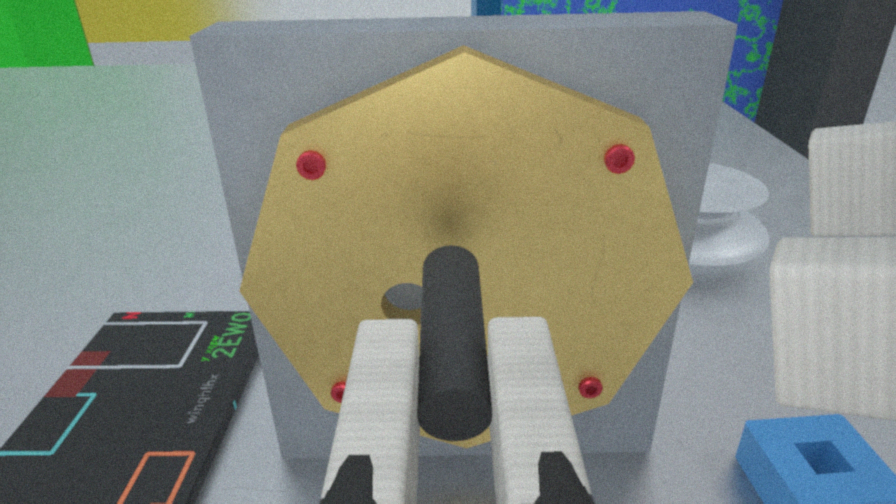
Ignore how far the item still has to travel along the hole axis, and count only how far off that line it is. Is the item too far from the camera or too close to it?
Too close to the camera, by 15.5 mm.
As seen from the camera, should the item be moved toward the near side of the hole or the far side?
far
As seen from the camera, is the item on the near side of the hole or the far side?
near
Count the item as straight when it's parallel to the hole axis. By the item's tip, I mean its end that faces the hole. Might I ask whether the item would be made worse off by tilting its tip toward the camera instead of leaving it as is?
Yes
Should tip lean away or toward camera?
away
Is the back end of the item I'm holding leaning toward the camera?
No.
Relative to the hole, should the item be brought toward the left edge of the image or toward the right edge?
It should be brought toward the left edge.
